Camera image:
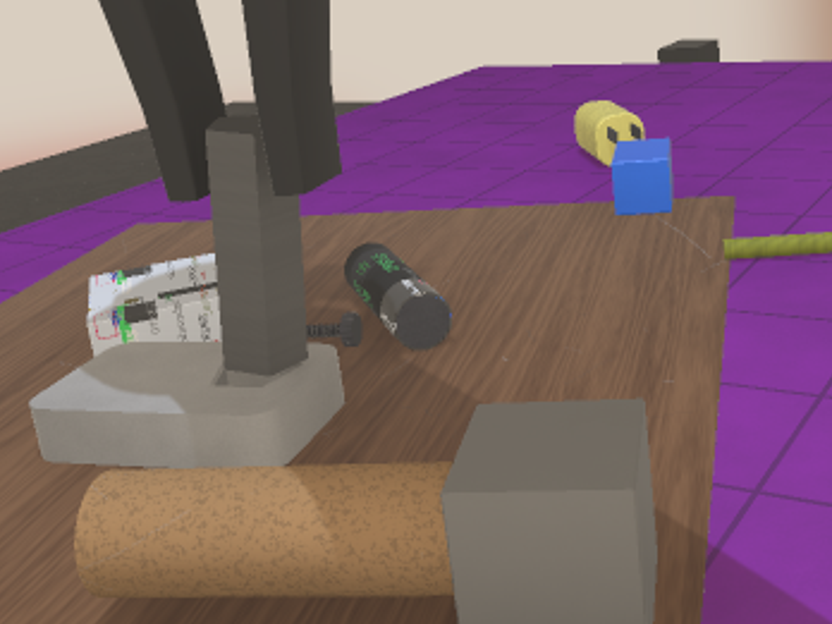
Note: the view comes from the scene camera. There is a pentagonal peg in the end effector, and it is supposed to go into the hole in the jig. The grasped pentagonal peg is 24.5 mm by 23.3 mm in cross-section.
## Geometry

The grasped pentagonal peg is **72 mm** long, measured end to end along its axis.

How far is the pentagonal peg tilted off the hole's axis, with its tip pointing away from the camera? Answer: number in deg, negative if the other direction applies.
+3.9
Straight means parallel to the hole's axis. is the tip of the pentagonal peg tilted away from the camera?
yes
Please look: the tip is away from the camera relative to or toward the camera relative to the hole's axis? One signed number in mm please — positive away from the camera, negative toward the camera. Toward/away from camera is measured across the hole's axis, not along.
-1.4
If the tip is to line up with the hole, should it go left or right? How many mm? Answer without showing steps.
left, 3.5 mm
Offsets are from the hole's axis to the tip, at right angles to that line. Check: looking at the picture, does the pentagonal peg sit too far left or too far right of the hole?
Too far right
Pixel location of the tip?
(265, 358)
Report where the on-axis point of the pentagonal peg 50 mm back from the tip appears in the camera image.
(254, 198)
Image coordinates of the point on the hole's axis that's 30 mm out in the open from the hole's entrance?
(237, 275)
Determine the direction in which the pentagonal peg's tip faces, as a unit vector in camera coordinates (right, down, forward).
[-0.01, 0.95, 0.31]
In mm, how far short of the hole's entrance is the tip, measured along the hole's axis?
3.4 mm
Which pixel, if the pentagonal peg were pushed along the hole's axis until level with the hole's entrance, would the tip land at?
(267, 369)
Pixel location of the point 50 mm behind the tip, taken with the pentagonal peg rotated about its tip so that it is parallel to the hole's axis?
(236, 198)
